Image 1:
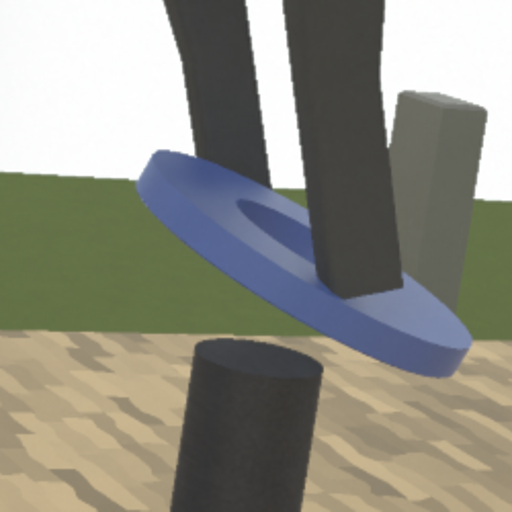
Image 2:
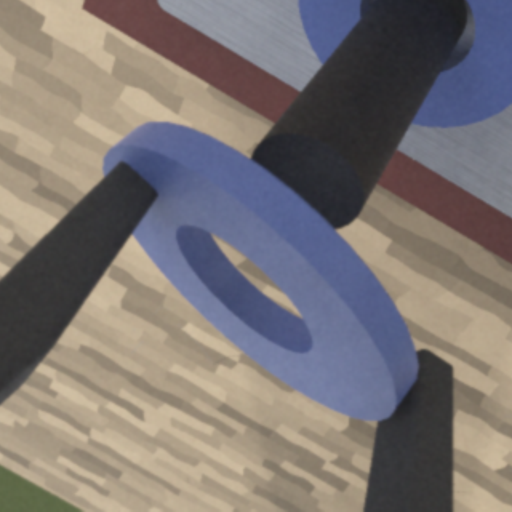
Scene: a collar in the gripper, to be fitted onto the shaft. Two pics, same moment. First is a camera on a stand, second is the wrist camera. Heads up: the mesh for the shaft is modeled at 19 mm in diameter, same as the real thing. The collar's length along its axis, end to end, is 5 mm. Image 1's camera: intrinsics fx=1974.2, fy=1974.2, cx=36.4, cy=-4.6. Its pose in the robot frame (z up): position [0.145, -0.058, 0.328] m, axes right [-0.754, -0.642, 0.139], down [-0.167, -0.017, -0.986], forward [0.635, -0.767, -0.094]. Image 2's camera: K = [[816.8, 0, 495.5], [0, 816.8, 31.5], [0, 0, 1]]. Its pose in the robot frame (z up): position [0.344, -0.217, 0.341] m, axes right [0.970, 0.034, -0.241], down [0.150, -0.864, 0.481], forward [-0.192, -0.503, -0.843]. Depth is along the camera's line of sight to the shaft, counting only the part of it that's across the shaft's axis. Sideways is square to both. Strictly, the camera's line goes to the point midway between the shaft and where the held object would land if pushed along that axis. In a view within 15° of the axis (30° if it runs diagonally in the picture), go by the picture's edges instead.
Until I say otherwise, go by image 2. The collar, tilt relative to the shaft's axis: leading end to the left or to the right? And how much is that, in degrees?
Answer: Right, 10°
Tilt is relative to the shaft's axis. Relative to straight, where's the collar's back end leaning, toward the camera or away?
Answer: It's leaning away from the camera.
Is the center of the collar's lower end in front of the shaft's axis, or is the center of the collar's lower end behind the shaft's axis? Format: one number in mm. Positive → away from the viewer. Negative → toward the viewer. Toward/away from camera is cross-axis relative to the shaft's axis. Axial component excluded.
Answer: 5
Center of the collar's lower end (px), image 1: (293, 274)
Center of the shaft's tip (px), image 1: (258, 357)
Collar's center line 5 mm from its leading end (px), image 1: (310, 245)
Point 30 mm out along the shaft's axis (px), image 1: (289, 156)
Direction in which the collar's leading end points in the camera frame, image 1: [-0.48, 0.86, 0.13]
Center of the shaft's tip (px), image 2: (306, 183)
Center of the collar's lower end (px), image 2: (268, 263)
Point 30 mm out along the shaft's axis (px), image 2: (199, 339)
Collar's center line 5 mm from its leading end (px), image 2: (243, 290)
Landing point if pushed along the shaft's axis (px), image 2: (305, 207)
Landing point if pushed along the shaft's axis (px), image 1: (281, 354)
